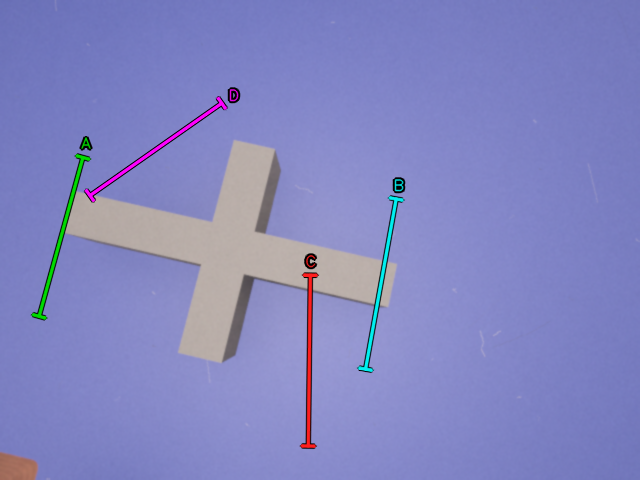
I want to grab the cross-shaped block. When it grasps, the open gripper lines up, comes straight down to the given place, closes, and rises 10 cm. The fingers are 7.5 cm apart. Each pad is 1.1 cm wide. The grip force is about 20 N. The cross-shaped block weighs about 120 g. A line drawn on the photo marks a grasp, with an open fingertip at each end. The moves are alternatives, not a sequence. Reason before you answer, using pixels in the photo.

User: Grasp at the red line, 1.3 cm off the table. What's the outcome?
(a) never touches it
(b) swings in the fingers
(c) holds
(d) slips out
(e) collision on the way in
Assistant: Open fingertips: [308, 446] and [310, 275]
Way in: a finger hits the cross-shaped block at [294, 269].
Answer: e

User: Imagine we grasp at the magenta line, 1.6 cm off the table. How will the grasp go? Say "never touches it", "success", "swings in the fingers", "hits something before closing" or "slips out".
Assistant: Open fingertips: [89, 195] and [221, 103]
Way in: a finger hits the cross-shaped block at [78, 199].
Answer: hits something before closing
